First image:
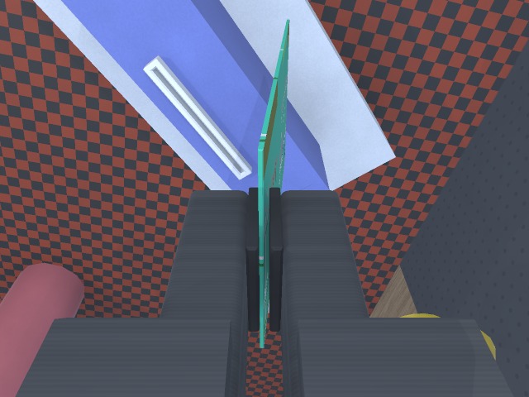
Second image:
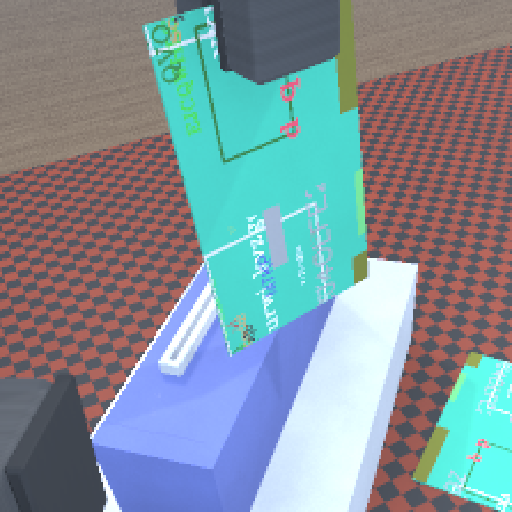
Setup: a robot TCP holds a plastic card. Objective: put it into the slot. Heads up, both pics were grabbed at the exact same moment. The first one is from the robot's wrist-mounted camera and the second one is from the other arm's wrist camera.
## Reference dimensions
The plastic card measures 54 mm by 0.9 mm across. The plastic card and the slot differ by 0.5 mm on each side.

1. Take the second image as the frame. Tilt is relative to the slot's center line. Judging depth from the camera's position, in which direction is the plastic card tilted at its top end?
Away from the camera's position
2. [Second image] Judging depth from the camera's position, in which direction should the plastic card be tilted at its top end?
Toward the camera's position
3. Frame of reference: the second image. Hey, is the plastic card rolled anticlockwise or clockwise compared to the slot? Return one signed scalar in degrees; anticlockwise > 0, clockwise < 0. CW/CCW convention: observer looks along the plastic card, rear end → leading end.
-34.7
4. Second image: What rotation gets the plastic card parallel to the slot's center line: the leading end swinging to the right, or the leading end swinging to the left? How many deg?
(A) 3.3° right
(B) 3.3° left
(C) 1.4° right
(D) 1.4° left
B
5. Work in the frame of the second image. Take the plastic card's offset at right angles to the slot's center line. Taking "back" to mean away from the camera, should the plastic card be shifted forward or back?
back
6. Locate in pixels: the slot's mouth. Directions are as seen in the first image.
(201, 125)
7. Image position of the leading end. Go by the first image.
(285, 97)
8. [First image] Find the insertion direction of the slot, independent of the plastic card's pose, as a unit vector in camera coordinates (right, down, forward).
[0.00, -0.59, 0.81]
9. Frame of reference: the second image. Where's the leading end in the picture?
(302, 314)
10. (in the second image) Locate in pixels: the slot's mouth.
(205, 302)
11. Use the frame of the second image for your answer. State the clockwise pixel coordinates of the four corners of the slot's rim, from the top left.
(232, 254), (237, 255), (174, 358), (168, 357)
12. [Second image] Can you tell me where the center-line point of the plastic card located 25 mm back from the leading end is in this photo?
(291, 242)
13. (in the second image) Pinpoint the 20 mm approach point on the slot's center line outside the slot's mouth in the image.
(195, 251)
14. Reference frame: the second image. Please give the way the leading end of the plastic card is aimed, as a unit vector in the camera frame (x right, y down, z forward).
[0.11, 0.73, 0.68]
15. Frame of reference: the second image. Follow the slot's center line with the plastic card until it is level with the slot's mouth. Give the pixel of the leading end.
(303, 331)
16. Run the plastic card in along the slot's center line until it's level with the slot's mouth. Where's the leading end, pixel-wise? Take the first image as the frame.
(284, 90)
